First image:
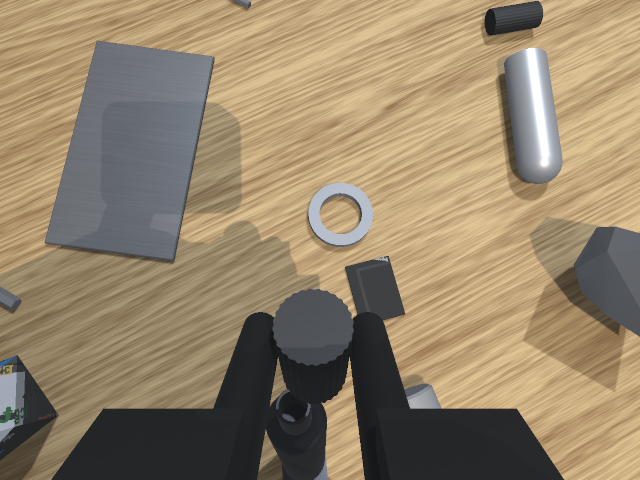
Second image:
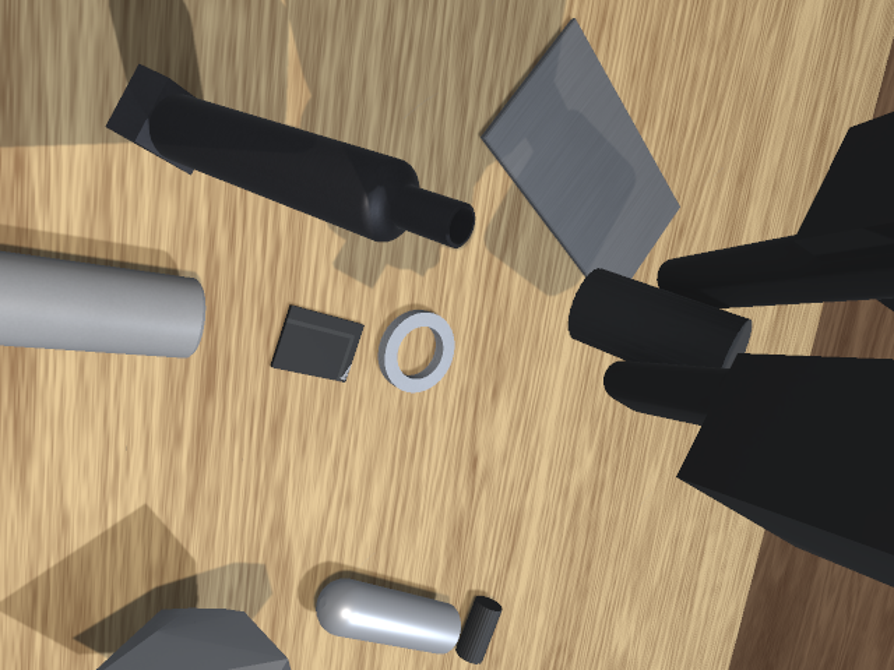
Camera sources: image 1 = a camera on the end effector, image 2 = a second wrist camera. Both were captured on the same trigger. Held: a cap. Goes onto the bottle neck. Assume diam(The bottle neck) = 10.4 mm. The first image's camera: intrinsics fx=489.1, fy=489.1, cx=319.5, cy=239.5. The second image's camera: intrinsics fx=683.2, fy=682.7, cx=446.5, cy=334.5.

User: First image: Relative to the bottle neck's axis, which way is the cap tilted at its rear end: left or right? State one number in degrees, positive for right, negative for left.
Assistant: 0
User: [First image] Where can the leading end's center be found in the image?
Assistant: (314, 371)
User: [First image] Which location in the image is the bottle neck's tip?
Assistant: (293, 406)
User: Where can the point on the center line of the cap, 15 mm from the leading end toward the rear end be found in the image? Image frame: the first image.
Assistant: (313, 350)
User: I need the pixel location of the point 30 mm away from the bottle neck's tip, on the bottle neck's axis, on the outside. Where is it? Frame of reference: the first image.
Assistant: (287, 377)
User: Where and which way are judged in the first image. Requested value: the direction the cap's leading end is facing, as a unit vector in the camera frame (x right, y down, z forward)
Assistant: [0.00, 0.52, 0.85]
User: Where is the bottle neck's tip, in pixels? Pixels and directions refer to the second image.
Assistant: (461, 226)
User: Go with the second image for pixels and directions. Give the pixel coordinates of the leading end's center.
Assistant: (587, 304)
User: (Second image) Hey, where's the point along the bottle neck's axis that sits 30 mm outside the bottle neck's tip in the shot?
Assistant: (579, 267)
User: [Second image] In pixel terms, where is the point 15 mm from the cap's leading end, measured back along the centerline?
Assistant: (660, 331)
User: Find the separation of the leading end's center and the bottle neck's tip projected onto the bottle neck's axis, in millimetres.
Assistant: 35.3
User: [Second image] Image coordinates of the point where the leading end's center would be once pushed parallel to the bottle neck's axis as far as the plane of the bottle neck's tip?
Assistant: (446, 251)
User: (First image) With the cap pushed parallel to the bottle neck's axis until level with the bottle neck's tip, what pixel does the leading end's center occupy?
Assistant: (315, 406)
